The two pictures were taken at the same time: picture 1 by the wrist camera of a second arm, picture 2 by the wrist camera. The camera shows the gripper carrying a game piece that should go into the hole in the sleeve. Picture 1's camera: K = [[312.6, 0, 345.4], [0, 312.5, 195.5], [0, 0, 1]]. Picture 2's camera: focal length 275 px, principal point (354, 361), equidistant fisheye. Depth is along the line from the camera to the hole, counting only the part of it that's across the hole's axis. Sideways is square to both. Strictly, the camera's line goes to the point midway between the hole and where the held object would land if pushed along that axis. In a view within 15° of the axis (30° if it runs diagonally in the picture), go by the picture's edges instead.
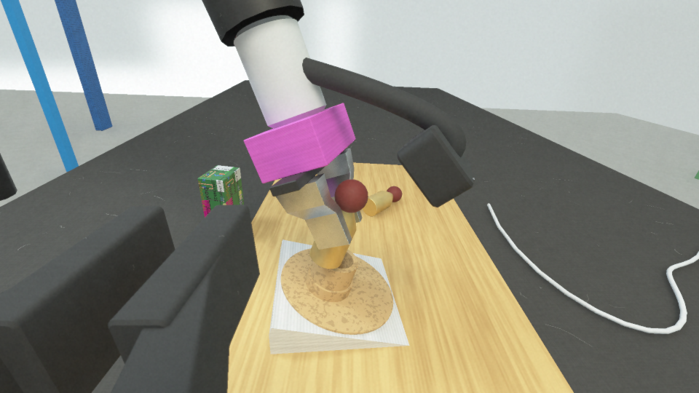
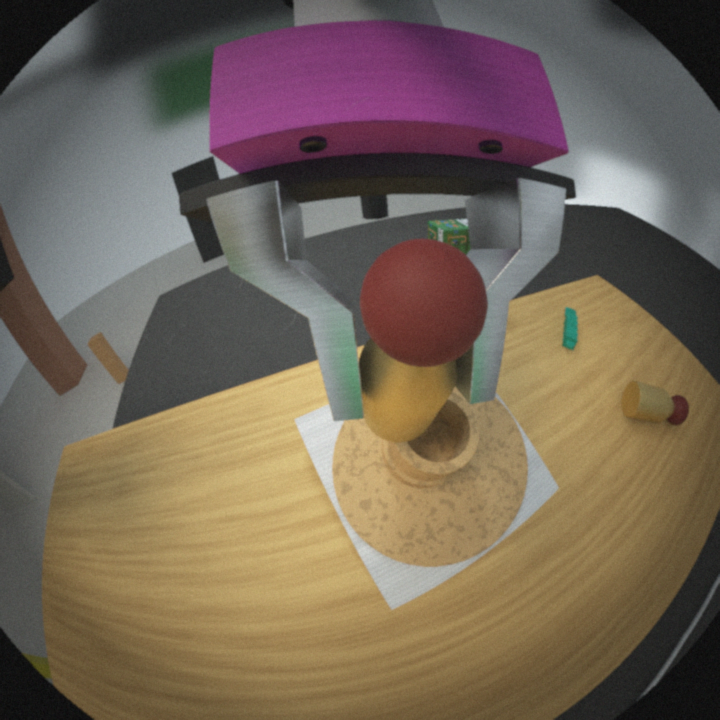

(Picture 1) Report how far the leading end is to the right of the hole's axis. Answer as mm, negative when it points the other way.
-9.4

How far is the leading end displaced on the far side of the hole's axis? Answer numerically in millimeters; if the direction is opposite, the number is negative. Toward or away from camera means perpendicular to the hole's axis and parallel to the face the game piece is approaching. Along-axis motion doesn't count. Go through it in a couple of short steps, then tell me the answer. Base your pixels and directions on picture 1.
Picture 1: leading end at (325, 257), hole at (337, 257)
Picture 2: leading end at (397, 407), hole at (438, 428)
Let g be the gap along the axis, d the offset away from picture 1's camera, and s the offset to the right in picture 1
s ≈ -9.4 mm
In picture 1 it looks -3.2 mm out along the axis: 0.82 g + 0.57 d + 0.01 s = -3.2
In picture 2 it looks -16.4 mm across the axis (right is positive): 0.58 d + 0.82 s = -16.4
Solving: g = 6.6 mm, d = -15.0 mm
Answer: -15.0

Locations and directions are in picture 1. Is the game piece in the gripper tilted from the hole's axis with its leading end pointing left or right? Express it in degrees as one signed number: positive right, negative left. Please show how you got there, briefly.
Leading end at (325, 257)
50 mm back along its center line: (347, 205)
If it were straight, that would be at (344, 202)
The difference has a component of 3.6 px right
At about 1.4 px/mm, that's 3.6 / 1.4 = 2.6 mm
Its back end leans asin(2.6 / 50) = 3° that way, so its leading end points left
Answer: -3

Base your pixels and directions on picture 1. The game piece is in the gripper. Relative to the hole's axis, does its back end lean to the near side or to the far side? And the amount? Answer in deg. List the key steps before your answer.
If it were straight, the game piece would be seen about 54° from end-on
It's seen about 52° from end-on
Its back end leans 54 - 52 = 2° to the near side, so its leading end points to the far side
Answer: 2° to the near side

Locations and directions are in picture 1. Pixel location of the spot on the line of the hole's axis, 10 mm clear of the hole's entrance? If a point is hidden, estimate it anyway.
(341, 247)

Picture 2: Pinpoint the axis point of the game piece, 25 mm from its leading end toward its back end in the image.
(405, 379)

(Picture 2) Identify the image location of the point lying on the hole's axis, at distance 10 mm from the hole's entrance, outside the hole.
(445, 419)

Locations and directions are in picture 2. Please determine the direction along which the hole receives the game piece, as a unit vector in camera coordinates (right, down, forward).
[0.02, 0.53, 0.85]

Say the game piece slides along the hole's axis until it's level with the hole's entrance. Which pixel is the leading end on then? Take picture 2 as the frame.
(395, 414)

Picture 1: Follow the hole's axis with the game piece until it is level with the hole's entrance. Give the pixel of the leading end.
(323, 263)

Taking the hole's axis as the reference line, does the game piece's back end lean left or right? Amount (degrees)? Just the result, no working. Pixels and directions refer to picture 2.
0°
